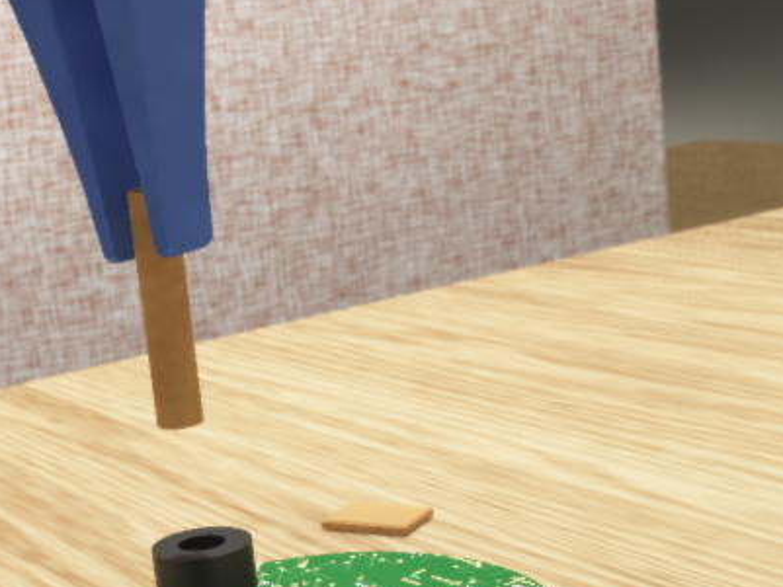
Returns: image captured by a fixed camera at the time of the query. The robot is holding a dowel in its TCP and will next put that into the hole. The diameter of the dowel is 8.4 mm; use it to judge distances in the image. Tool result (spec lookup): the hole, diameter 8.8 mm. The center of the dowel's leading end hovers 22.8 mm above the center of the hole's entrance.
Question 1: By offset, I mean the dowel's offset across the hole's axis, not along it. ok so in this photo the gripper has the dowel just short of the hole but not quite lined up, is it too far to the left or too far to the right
too far to the left
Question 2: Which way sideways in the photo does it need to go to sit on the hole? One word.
right
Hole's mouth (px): (201, 542)
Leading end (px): (180, 422)
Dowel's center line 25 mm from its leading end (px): (163, 285)
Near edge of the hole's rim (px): (202, 550)
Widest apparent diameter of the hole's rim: 49 px
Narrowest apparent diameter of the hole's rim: 15 px
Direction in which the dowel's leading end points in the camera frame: [0.11, 0.97, 0.24]
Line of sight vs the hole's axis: 72 degrees
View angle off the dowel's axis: 74 degrees
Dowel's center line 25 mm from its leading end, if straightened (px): (162, 285)
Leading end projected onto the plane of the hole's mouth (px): (196, 544)
